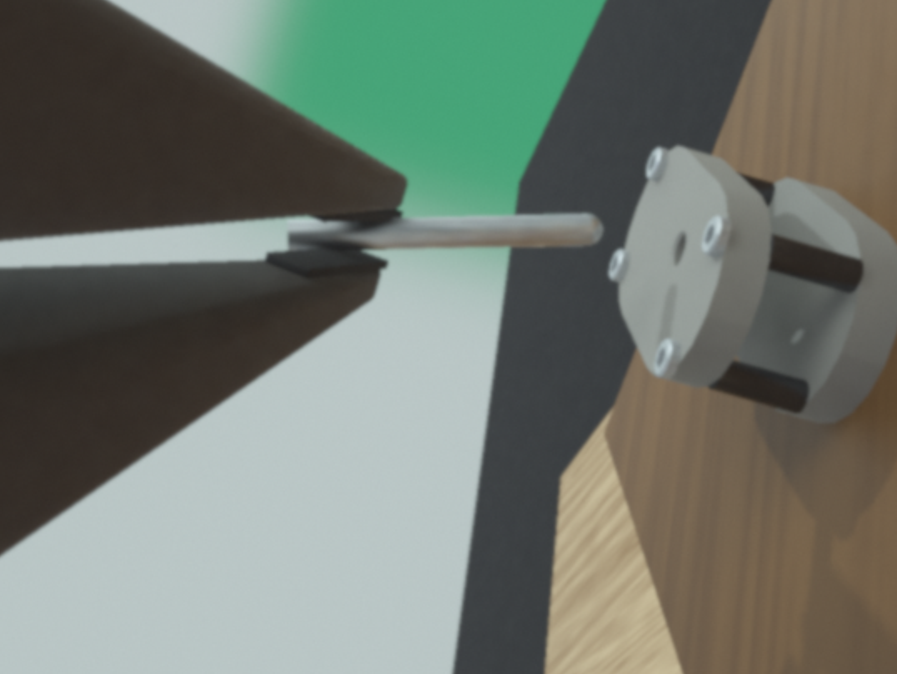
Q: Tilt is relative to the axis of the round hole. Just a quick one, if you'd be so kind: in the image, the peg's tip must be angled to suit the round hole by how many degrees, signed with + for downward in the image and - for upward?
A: +17°
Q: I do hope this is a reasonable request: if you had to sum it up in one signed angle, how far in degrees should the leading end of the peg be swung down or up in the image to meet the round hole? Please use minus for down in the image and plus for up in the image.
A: -17°
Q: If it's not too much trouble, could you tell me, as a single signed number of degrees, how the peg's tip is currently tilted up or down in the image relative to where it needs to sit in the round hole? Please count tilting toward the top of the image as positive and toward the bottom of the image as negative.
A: +17°
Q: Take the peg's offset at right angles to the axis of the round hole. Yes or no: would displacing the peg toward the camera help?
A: Yes
